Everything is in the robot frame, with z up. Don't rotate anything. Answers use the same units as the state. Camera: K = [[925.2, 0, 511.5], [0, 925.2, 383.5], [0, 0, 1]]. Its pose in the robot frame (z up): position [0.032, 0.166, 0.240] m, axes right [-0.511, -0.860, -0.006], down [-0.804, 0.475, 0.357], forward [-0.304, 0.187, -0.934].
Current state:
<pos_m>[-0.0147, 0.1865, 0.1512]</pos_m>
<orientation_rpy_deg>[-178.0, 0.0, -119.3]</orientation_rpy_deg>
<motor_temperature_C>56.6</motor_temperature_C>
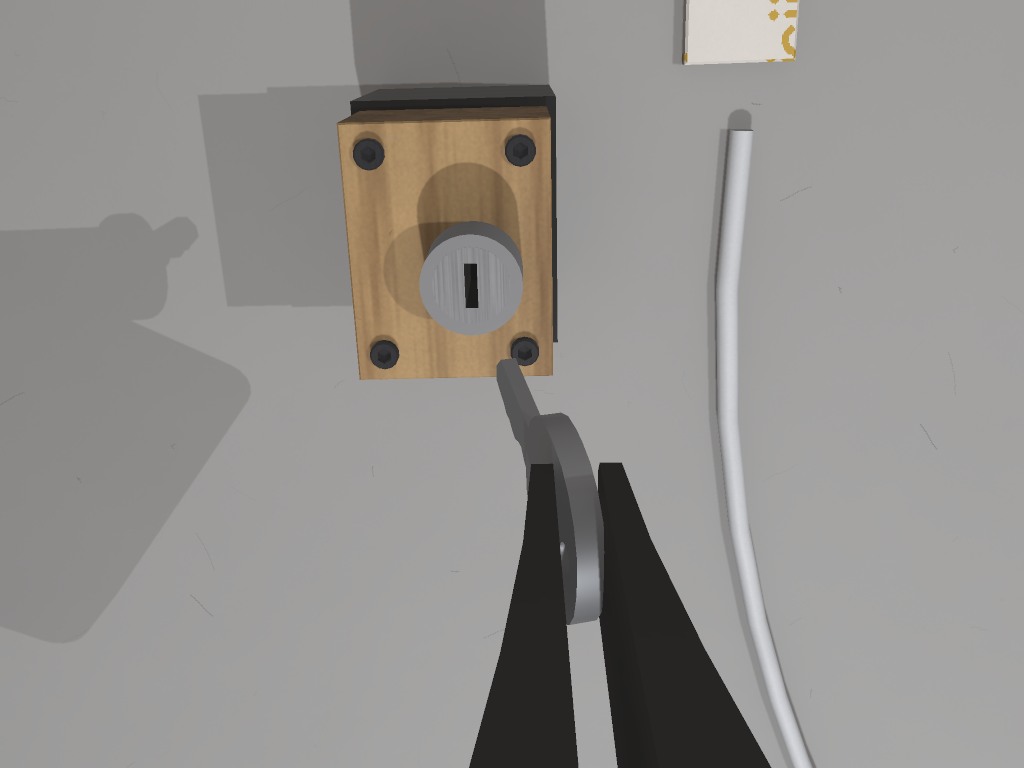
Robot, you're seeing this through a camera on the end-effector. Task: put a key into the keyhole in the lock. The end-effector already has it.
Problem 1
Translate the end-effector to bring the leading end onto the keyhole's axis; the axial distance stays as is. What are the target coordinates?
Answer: [-0.0099, 0.1910, 0.1512]
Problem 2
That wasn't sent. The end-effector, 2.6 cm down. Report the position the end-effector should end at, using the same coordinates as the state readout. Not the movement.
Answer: [-0.0147, 0.1865, 0.1252]
